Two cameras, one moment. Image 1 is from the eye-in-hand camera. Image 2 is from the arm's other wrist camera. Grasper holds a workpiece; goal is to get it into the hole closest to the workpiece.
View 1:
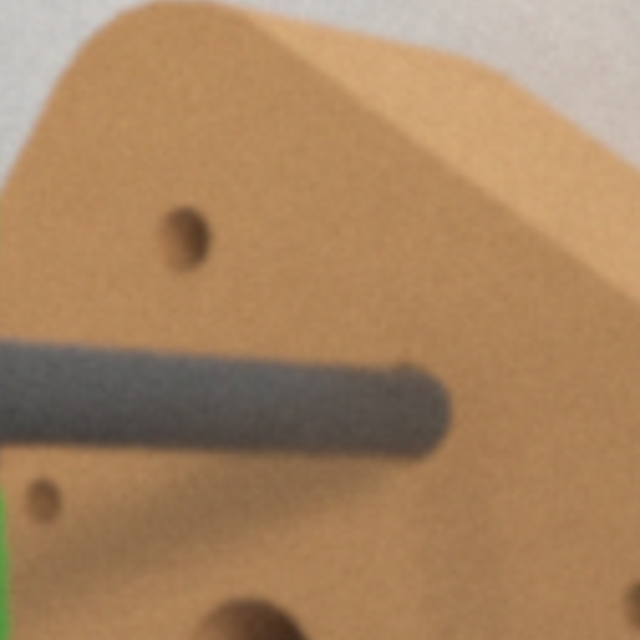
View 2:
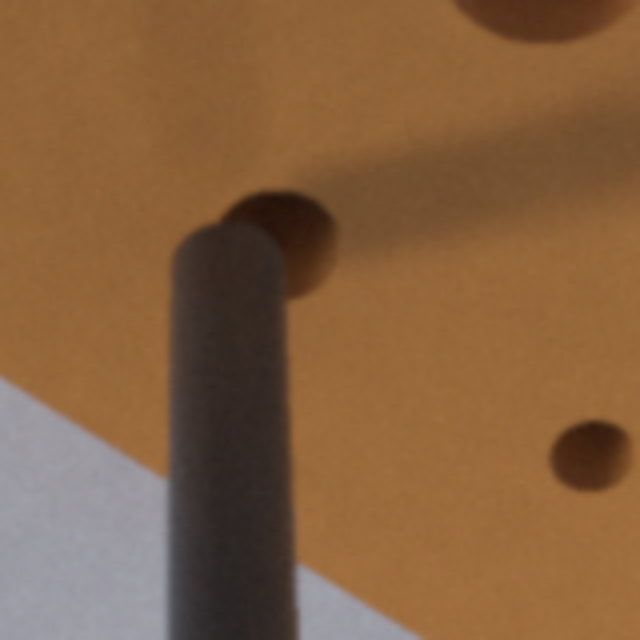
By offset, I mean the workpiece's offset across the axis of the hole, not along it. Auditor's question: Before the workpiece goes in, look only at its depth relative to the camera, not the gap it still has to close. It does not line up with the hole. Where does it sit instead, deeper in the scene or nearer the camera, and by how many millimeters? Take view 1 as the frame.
Nearer the camera, 2.4 mm
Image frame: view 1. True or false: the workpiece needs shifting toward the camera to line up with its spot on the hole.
False
